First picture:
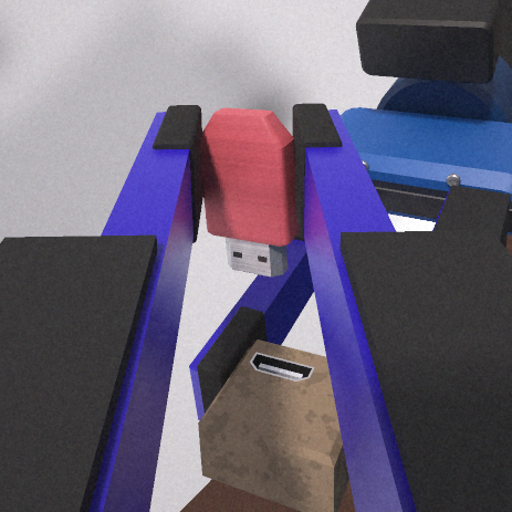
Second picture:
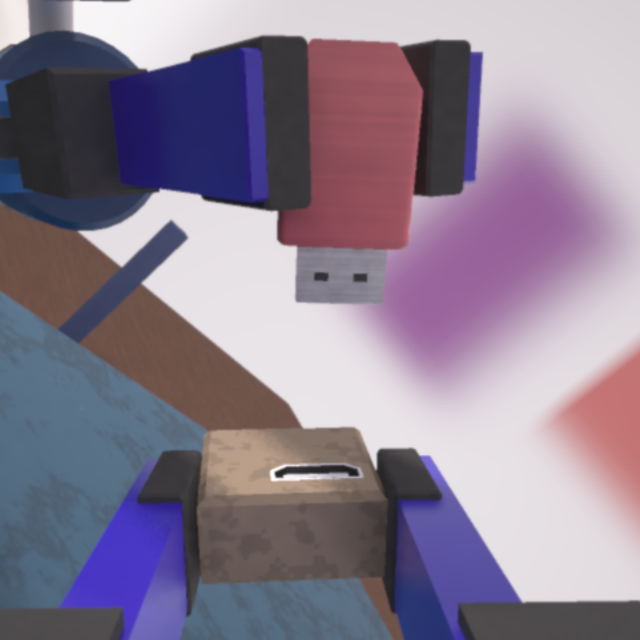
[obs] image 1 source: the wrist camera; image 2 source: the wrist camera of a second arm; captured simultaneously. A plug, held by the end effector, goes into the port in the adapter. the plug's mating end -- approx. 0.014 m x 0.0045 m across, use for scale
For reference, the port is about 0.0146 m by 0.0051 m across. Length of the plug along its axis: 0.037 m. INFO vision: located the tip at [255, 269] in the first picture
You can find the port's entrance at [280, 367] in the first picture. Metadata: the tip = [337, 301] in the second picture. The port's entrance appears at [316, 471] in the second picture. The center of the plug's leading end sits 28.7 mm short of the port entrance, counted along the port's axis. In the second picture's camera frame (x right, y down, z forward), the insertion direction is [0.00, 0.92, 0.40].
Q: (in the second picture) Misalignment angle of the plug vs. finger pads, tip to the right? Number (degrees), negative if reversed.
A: -4
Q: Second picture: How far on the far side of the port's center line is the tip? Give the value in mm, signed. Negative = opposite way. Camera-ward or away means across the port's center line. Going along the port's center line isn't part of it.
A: 4
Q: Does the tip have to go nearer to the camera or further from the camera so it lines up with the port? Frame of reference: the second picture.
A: Nearer
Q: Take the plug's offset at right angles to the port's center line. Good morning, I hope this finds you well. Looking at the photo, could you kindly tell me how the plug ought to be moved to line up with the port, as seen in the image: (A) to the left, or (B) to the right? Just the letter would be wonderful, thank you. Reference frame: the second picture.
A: A
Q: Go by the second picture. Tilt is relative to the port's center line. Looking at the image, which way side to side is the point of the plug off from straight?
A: Left
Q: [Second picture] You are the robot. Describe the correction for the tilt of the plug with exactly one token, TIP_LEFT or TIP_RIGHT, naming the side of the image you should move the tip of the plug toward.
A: TIP_RIGHT
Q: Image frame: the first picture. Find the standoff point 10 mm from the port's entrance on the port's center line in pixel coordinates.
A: [279, 332]
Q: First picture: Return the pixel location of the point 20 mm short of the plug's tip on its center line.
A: [249, 187]
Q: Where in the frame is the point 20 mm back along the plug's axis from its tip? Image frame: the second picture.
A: [345, 170]
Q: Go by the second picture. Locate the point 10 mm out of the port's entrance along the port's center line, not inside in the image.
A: [316, 417]
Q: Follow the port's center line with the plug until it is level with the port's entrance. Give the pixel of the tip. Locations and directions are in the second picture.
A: [334, 461]
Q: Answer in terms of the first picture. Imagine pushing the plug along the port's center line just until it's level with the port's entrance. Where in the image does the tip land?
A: [260, 374]
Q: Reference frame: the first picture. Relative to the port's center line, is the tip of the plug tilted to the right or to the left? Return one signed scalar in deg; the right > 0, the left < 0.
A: 2
